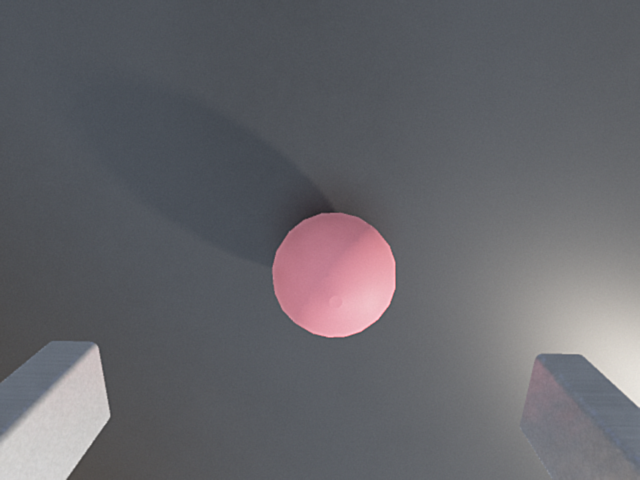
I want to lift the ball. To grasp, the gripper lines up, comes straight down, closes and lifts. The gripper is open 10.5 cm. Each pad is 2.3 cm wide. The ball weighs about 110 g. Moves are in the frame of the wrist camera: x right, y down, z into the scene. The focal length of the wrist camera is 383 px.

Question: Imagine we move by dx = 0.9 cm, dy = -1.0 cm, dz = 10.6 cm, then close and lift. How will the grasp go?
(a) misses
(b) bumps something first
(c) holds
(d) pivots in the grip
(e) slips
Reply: e

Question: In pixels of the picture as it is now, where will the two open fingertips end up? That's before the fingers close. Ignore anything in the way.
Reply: (235, 288) and (434, 293)
